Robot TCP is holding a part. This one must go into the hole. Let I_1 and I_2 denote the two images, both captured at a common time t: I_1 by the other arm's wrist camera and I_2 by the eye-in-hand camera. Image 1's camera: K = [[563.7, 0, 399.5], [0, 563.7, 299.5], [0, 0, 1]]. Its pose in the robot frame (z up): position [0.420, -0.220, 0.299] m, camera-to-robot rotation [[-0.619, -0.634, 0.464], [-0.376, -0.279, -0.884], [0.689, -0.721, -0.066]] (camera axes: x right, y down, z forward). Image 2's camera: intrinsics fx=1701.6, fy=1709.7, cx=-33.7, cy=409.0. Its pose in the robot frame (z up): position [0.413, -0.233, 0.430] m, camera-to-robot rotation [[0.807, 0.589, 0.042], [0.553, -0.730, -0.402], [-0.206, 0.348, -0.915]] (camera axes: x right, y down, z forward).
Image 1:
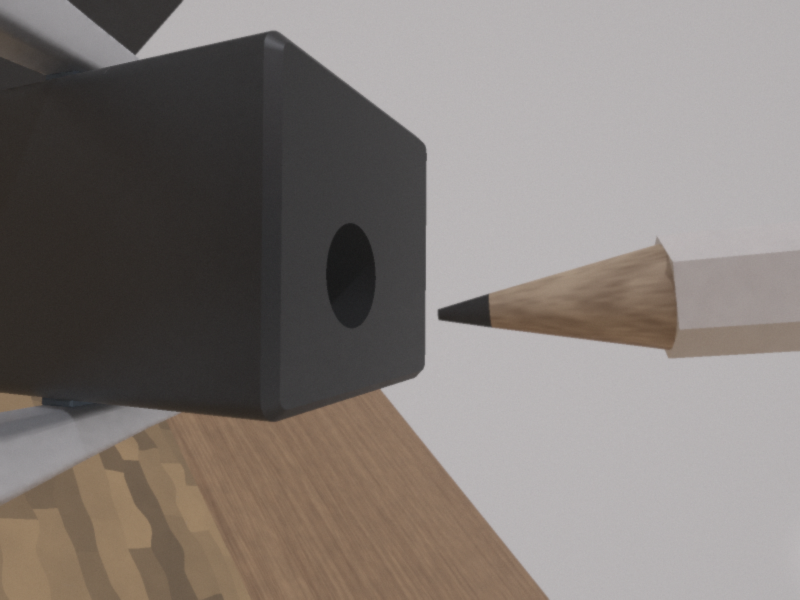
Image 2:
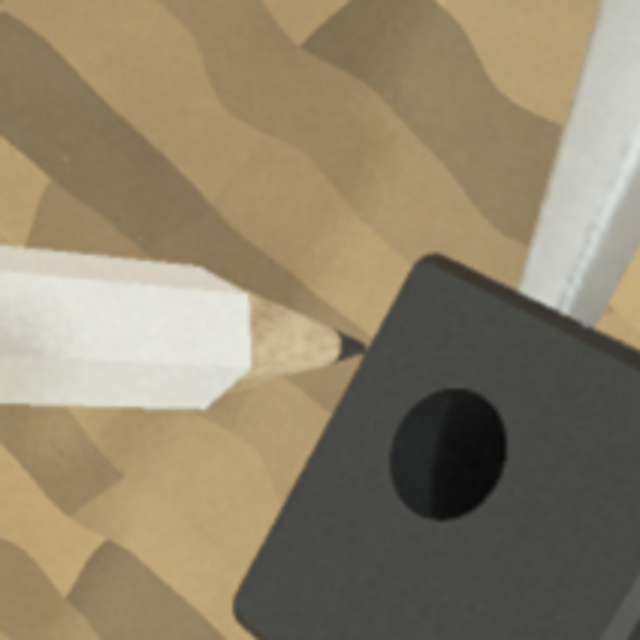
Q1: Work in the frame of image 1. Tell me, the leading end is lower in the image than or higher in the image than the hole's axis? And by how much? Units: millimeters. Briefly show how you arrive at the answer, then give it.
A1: Leading end at (438, 314), hole at (353, 275)
Gap along the axis ≈ 11.5 mm
Pushed straight in, it lands at (328, 313)
Its miss has a component of 37.1 px toward the bottom of the picture
Scale that way ≈ 9.7 px/mm
Offset = 37.1 / 9.7 = 3.8 mm
Final answer: 3.8 mm lower
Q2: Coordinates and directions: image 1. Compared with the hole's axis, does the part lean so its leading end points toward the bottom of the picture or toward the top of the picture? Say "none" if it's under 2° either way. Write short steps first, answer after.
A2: Leading end at (438, 314)
20 mm back along its center line: (675, 295)
If it were straight, that would be at (684, 318)
The difference has a component of 21.7 px toward the top of the picture
At about 12.49 px/mm, that's 21.7 / 12.49 = 1.7 mm
Its rear end leans asin(1.7 / 20) = 5° that way, so its leading end points toward the bottom of the picture
Final answer: Down
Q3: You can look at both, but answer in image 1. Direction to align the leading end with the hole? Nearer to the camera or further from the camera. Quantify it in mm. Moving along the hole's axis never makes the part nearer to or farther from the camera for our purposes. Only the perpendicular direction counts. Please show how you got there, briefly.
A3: Image 1: leading end at (438, 314), hole at (353, 275)
Image 2: leading end at (361, 348), hole at (446, 454)
Let g be the gap along the axis, d the offset away from image 1's camera, and s the offset downward in image 1
s ≈ 3.8 mm
In image 1 it looks 7.7 mm out along the axis: 0.88 g + 0.47 d - 0.02 s = 7.7
In image 2 it looks -5.6 mm across the axis (down is positive): 0.99 d - 0.16 s = -5.6
Solving: g = 11.5 mm, d = -5.0 mm
Final answer: 5.0 mm further
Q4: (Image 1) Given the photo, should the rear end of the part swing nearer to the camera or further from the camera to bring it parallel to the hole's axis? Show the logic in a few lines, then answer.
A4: If it were straight, the part would be seen about 71° from end-on
It's seen about 81° from end-on
Its rear end leans 81 - 71 = 10° further from the camera, so its leading end points nearer to the camera
Final answer: Nearer
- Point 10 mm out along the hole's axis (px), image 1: (441, 274)
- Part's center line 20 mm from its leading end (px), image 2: (192, 336)
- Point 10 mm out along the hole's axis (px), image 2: (375, 428)
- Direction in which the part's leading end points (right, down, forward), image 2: [0.76, 0.02, 0.65]
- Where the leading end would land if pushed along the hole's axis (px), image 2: (442, 380)
